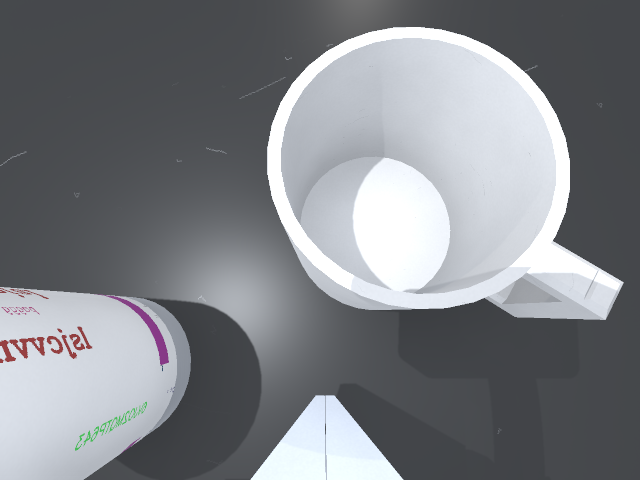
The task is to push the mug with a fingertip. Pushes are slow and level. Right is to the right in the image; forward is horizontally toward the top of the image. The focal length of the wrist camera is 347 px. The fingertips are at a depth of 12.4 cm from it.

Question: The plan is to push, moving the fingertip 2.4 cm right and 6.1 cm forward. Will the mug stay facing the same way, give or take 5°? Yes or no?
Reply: Yes

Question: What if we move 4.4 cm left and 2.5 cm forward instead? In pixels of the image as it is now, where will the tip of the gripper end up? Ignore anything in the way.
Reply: (208, 331)

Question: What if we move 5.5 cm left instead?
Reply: (171, 402)

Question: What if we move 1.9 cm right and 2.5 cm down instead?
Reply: (370, 387)

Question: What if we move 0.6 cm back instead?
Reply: (325, 421)

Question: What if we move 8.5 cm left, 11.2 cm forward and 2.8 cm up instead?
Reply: (78, 75)

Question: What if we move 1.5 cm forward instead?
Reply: (325, 357)

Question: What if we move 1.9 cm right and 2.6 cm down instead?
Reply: (368, 387)
